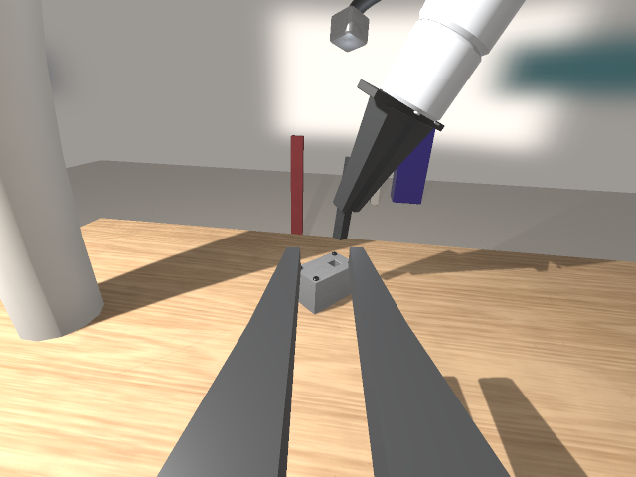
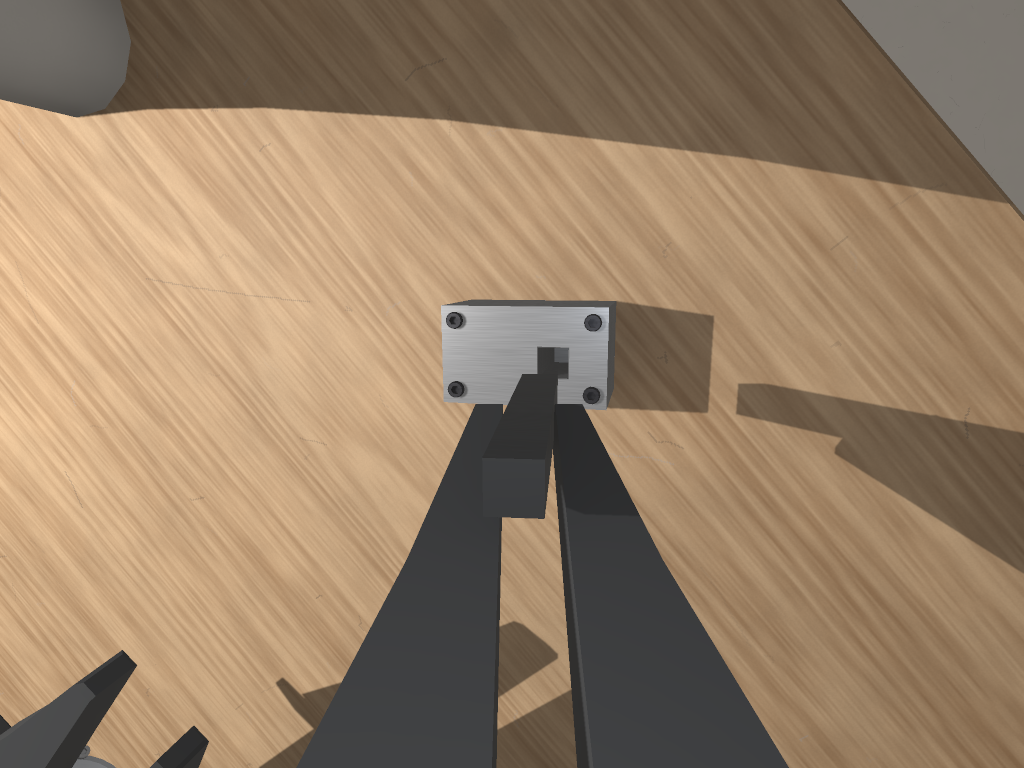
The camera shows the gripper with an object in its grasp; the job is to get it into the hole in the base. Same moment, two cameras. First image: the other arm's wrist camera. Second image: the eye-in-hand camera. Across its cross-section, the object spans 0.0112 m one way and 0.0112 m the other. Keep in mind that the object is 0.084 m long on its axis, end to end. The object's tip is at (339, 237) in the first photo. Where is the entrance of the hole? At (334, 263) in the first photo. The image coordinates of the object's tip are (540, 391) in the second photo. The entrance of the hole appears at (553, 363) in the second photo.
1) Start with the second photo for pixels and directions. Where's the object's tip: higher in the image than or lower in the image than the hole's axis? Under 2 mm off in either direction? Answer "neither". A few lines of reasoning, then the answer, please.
Leading end at (540, 391), hole at (553, 363)
Gap along the axis ≈ 32.9 mm
Pushed straight in, it lands at (556, 373)
Its miss has a component of 10.0 px toward the bottom of the picture
Scale that way ≈ 2.66 px/mm
Offset = 10.0 / 2.66 = 3.8 mm
Answer: Lower

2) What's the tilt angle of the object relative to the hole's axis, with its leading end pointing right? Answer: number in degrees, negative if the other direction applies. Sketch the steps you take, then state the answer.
Leading end at (540, 391)
50 mm back along its center line: (528, 435)
If it were straight, that would be at (500, 434)
The difference has a component of 27.3 px right
At about 4.11 px/mm, that's 27.3 / 4.11 = 6.6 mm
Its tail end leans asin(6.6 / 50) = 8° that way, so its leading end points left
Answer: -8

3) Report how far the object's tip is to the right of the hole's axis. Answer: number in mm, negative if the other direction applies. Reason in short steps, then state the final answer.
Leading end at (540, 391), hole at (553, 363)
Gap along the axis ≈ 32.9 mm
Pushed straight in, it lands at (556, 373)
Its miss has a component of 3.8 px right
Scale that way ≈ 2.67 px/mm
Offset = 3.8 / 2.67 = 1.4 mm
Answer: 1.4
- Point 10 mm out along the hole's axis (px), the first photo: (335, 255)
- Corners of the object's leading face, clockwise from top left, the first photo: (332, 236), (339, 235), (347, 239), (339, 240)
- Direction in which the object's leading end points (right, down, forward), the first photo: [-0.13, 0.93, 0.34]
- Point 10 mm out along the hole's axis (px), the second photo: (548, 367)
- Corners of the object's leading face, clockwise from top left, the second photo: (522, 373), (557, 374), (557, 408), (522, 408)
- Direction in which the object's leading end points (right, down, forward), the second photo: [0.10, -0.20, 0.98]
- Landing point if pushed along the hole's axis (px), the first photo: (337, 264)

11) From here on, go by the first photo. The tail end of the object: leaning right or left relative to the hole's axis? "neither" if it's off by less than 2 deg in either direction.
Right

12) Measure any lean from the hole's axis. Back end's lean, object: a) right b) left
a
